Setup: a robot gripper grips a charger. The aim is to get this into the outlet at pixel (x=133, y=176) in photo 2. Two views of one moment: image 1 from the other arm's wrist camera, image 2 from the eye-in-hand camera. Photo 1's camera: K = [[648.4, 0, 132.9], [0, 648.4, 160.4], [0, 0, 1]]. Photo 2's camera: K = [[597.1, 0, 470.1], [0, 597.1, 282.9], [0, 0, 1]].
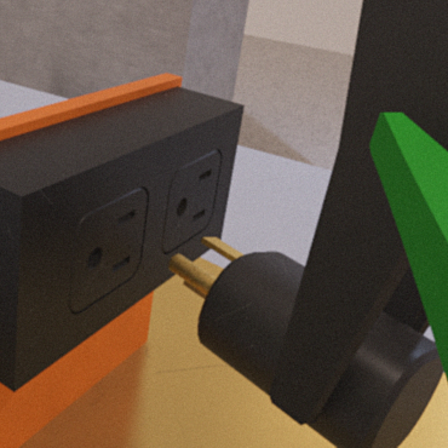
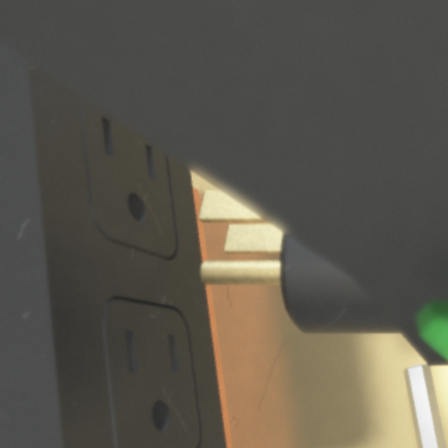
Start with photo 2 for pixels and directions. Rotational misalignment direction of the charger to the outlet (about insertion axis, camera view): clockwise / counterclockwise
clockwise
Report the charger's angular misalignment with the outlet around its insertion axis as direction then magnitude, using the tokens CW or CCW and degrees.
CW 17
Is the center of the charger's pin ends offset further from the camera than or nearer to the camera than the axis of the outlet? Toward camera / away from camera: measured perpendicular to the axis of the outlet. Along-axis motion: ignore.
Further
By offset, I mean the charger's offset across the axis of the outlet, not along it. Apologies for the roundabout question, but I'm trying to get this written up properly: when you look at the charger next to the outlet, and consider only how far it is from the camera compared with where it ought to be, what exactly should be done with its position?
Move it closer to the camera
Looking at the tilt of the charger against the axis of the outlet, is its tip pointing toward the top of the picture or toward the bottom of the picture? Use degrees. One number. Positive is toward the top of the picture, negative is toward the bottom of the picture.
11
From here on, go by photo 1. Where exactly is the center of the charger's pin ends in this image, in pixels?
(187, 260)
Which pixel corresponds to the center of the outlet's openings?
(192, 200)
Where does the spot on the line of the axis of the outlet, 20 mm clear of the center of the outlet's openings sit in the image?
(257, 225)
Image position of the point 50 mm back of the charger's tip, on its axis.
(355, 372)
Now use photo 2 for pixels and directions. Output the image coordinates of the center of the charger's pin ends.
(209, 245)
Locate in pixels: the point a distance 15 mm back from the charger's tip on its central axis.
(286, 245)
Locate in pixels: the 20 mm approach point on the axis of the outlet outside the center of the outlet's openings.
(239, 154)
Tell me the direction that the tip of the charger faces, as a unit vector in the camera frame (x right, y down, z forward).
[-1.00, 0.00, 0.00]
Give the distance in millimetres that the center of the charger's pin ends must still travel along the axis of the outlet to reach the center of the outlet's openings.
7 mm
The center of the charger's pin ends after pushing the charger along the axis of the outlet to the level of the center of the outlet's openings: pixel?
(173, 253)
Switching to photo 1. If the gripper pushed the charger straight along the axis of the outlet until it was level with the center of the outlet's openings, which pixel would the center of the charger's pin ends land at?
(164, 250)
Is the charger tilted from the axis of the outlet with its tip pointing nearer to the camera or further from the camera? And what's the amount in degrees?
Further, 8°
